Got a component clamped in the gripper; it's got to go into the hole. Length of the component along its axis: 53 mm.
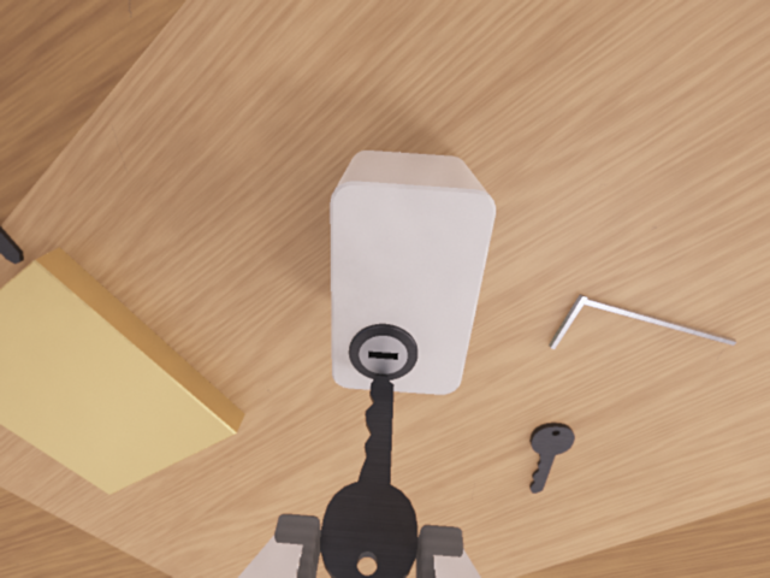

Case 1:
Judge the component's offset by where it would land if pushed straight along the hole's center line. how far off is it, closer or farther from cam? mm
farther, 8.5 mm

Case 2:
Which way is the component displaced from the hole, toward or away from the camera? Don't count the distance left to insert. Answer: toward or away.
away

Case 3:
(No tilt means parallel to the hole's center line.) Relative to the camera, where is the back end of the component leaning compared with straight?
Away from the camera

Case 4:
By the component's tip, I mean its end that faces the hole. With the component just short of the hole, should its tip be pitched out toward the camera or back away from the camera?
Back away from the camera
